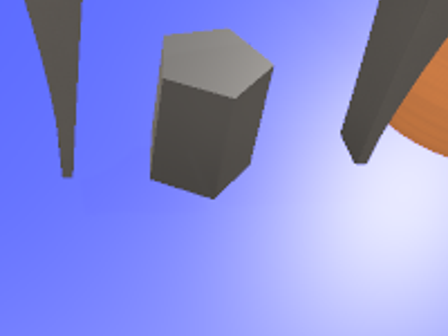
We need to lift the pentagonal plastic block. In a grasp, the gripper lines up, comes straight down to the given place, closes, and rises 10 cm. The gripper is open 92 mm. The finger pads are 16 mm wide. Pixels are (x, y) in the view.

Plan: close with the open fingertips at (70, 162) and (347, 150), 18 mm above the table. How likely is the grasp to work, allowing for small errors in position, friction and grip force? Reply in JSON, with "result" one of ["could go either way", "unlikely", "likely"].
{"result": "could go either way"}
